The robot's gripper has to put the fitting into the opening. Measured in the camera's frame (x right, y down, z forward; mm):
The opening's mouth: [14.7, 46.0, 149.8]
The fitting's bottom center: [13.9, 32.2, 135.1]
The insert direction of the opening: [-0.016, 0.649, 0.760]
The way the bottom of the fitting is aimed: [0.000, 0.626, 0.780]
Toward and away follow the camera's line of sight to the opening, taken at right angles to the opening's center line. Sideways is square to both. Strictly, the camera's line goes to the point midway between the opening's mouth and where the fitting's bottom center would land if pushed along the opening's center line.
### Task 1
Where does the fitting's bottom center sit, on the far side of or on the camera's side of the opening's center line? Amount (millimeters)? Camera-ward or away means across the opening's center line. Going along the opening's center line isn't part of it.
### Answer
0.6 mm to the far side

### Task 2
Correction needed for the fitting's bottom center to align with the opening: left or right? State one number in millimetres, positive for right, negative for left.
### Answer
1.3

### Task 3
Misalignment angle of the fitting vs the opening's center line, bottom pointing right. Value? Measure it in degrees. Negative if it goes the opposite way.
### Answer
0

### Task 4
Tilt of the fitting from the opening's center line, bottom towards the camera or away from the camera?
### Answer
away
